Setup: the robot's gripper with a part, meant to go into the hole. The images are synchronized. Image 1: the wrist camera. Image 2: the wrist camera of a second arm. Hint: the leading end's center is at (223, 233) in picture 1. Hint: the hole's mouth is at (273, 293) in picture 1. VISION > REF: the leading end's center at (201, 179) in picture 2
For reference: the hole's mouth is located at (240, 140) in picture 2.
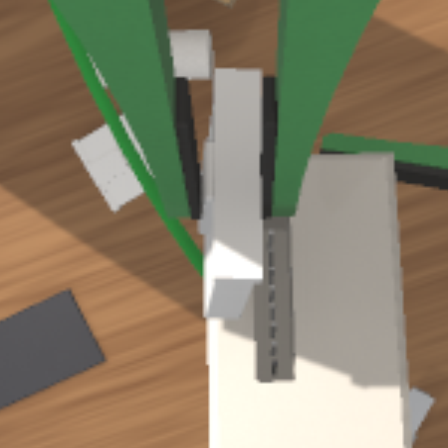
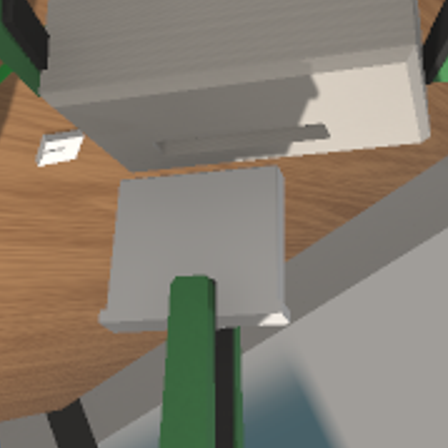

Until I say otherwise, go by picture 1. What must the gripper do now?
Tilt the part's rear end 6° left, pivoting on its leading end. Move the part 7.6 mm right and 8.7 mm closer to the camera. Then slide it straight in.

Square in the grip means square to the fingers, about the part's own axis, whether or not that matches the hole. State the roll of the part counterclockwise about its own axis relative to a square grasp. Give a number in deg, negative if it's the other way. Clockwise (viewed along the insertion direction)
-1

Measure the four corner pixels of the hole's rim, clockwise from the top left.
(251, 209), (289, 208), (295, 381), (255, 382)

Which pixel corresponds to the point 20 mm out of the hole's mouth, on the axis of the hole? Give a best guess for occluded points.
(276, 253)

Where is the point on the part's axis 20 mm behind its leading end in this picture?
(234, 184)

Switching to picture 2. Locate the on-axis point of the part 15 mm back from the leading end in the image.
(197, 264)

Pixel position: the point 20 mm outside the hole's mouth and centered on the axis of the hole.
(240, 265)

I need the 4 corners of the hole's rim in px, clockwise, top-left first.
(150, 142), (324, 122), (331, 138), (164, 156)

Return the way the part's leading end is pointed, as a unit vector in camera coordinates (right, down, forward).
[0.01, -0.90, 0.44]

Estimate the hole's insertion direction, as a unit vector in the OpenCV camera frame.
[-0.01, -0.94, 0.35]

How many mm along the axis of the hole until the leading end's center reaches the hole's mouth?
2.9 mm

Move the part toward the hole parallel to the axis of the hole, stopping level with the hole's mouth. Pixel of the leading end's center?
(202, 162)

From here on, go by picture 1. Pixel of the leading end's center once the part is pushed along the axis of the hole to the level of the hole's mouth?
(223, 240)

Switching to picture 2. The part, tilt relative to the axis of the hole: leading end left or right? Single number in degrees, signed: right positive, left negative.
2

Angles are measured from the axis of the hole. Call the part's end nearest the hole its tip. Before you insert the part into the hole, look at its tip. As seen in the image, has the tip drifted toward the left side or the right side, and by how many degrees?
The right side, 2 degrees

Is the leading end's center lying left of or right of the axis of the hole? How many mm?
Left, 6.1 mm

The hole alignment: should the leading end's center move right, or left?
Right
